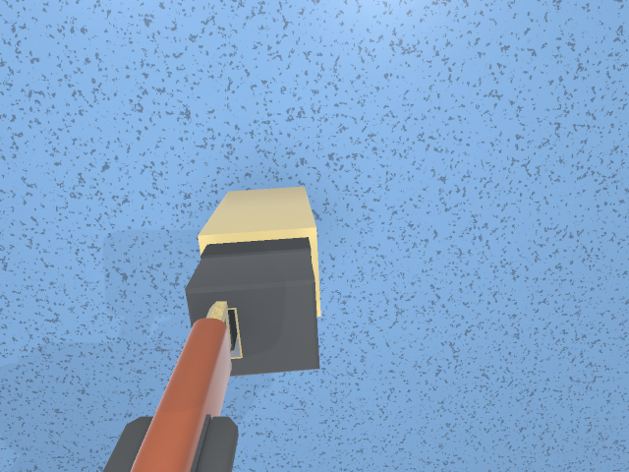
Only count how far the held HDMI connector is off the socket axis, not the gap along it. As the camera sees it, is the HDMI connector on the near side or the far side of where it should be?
the near side
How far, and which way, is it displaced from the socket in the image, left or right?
2.7 mm left
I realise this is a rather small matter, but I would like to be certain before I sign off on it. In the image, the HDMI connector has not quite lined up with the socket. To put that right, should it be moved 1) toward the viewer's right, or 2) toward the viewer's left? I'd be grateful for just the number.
1
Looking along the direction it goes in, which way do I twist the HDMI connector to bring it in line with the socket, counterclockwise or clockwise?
Twist it 3° counterclockwise.
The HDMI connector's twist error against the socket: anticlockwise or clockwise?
The twist error is clockwise.
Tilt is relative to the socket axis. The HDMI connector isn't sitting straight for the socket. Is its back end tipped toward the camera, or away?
Away
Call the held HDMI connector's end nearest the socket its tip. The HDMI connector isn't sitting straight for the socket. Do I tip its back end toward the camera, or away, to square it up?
Toward
